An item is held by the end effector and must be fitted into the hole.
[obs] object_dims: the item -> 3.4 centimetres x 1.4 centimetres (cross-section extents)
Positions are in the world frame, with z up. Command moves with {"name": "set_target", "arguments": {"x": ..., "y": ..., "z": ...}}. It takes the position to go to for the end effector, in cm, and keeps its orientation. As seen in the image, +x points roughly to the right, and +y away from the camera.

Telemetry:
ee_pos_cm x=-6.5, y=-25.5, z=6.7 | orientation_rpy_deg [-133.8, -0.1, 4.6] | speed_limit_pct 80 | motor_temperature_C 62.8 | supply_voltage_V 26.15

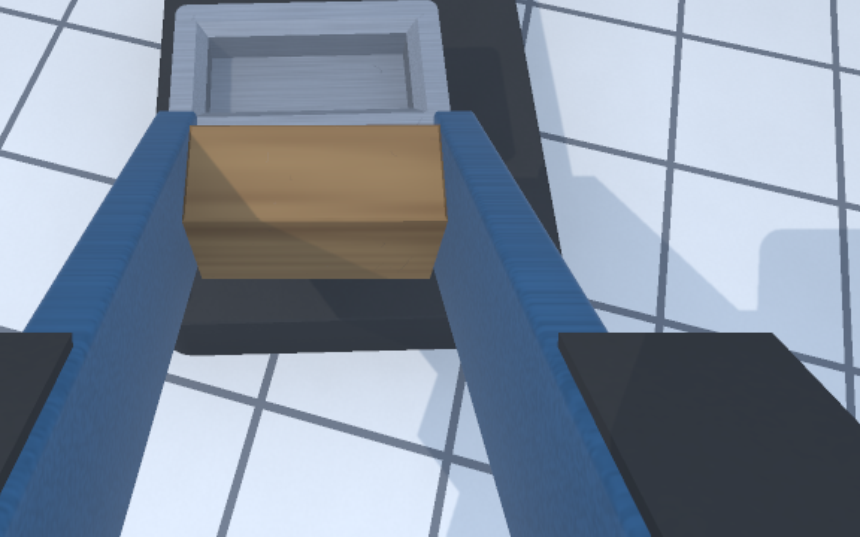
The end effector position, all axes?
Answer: x=-6.5, y=-25.5, z=6.7

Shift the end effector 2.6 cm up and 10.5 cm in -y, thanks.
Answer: {"name": "set_target", "arguments": {"x": -6.5, "y": -36.0, "z": 9.3}}

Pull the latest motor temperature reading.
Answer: 62.8 C
